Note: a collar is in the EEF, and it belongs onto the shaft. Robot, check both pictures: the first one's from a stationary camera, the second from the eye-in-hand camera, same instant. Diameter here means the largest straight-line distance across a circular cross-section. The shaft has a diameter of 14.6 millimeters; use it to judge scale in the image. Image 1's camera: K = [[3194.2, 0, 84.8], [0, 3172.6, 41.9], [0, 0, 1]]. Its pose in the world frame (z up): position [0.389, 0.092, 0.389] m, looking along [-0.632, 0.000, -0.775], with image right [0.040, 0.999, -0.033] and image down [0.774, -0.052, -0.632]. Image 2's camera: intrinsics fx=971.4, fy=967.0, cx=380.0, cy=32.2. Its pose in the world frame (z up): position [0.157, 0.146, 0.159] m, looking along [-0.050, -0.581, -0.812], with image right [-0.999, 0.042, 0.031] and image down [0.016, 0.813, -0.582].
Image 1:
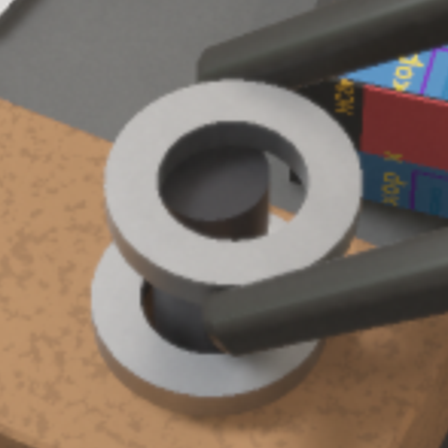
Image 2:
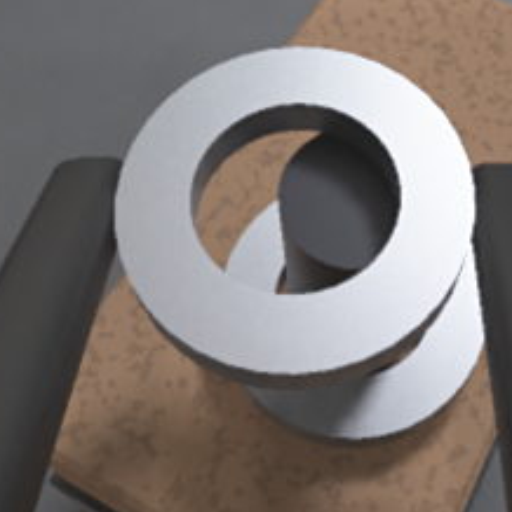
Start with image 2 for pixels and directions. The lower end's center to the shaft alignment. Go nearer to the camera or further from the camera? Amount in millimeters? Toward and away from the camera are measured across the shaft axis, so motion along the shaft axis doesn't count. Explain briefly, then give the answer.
Image 2: lower end at (298, 218), shaft at (356, 193)
Image 1: lower end at (232, 205), shaft at (210, 172)
Let g be the gap along the axis, d the offset away from image 2's camera, and s the offset to the right in image 2
s ≈ -5.4 mm
In image 2 it looks -2.3 mm out along the axis: 0.44 g + 0.9 d + 0.06 s = -2.3
In image 1 it looks -4.0 mm out along the axis: 0.6 g - 0.06 d + 0.8 s = -4.0
Solving: g = 0.3 mm, d = -2.3 mm
Final answer: 2.3 mm further
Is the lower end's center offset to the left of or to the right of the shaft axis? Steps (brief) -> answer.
Lower end at (298, 218), shaft at (356, 193)
Gap along the axis ≈ 0.2 mm
Pushed straight on, it lands at (298, 219)
Its miss has a component of 59.1 px to the left
Scale that way ≈ 10.94 px/mm
Offset = 59.1 / 10.94 = 5.4 mm
Final answer: Left
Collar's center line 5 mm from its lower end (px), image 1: (232, 180)
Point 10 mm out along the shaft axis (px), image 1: (209, 122)
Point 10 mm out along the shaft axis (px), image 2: (358, 140)
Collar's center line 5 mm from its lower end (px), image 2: (296, 193)
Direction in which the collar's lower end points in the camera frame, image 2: [-0.04, 0.58, 0.81]
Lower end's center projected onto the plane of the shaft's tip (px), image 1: (232, 206)
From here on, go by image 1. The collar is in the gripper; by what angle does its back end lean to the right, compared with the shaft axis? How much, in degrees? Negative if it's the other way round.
0
